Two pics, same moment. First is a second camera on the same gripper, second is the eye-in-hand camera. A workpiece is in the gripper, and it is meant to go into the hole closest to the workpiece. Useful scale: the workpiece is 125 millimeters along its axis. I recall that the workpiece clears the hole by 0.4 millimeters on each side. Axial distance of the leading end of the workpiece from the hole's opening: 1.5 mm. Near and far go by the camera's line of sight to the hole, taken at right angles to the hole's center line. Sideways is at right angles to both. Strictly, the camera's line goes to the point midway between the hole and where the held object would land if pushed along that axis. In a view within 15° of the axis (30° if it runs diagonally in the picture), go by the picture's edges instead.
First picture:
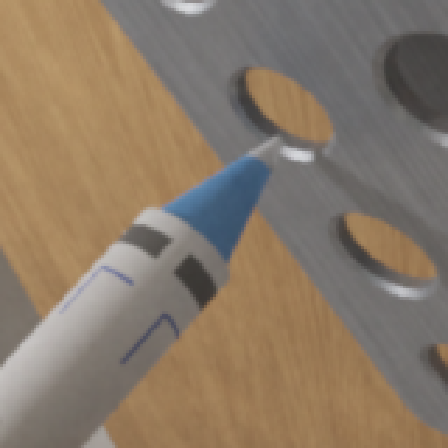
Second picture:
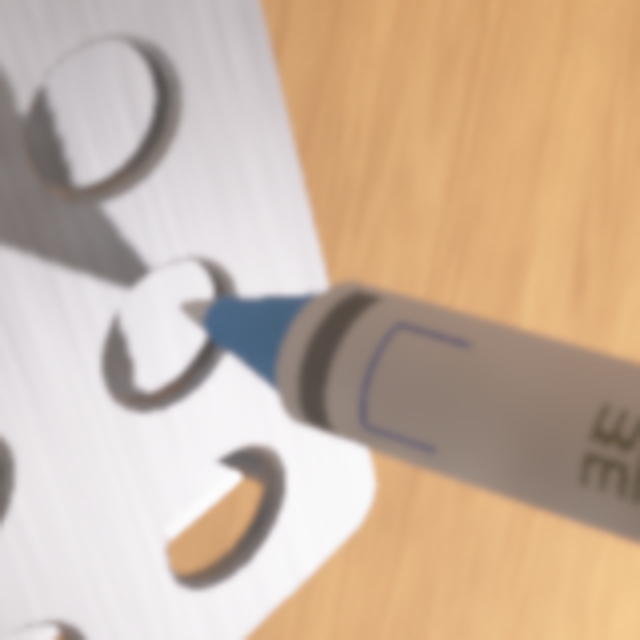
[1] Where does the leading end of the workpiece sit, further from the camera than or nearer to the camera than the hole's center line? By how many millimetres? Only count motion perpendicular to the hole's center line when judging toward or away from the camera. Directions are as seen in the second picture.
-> nearer, 2.2 mm
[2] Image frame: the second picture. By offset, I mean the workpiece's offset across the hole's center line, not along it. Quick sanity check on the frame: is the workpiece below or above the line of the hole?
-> Above
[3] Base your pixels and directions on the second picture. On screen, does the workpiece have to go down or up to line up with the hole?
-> Down
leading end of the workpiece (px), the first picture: (280, 140)
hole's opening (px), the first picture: (278, 115)
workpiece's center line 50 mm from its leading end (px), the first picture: (71, 372)
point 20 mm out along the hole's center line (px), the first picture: (196, 201)
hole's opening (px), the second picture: (173, 334)
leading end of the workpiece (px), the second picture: (184, 306)
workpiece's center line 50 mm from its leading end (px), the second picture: (524, 414)
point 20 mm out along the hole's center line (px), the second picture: (295, 385)
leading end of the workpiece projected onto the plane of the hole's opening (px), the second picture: (176, 302)
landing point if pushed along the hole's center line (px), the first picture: (285, 134)
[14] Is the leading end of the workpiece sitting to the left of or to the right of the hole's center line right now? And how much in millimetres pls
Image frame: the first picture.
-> right, 2.8 mm
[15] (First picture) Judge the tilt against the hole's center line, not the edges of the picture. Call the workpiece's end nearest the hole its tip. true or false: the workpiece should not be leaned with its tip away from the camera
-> false
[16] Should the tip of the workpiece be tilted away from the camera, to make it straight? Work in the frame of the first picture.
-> Yes
